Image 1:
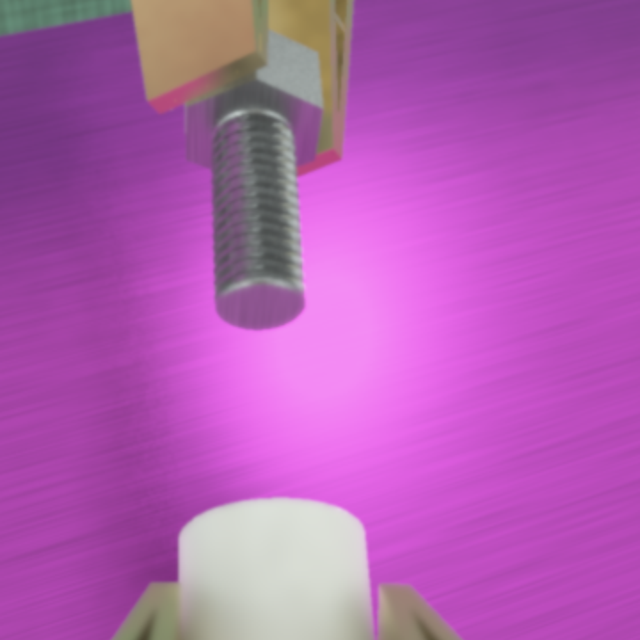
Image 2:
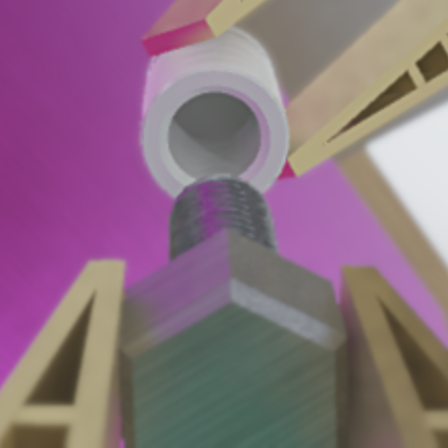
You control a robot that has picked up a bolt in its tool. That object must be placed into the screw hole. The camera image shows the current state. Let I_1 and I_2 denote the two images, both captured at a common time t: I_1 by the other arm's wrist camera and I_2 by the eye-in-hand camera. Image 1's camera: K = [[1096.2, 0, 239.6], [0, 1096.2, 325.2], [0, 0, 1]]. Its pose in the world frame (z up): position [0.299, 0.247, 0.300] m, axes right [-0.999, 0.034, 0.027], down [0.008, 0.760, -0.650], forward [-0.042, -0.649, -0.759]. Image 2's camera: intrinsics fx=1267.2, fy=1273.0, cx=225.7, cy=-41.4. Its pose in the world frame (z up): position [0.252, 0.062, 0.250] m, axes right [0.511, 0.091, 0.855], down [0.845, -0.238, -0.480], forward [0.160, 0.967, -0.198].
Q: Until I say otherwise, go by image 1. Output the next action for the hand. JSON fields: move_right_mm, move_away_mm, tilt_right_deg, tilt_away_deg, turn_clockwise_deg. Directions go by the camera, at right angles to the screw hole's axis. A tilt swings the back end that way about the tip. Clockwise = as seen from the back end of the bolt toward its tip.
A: {"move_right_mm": 0.0, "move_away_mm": 0.0, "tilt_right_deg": 0, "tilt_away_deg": 0, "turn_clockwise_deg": 0}
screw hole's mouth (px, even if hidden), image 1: (271, 534)
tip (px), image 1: (260, 308)
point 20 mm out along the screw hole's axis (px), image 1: (262, 349)
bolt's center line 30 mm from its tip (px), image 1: (250, 98)
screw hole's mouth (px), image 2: (214, 140)
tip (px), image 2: (220, 222)
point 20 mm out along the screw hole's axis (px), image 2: (219, 203)
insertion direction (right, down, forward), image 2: [-0.03, -0.17, 0.99]
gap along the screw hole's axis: 25 mm
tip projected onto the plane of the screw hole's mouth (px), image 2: (214, 140)
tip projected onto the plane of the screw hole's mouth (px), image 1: (271, 534)
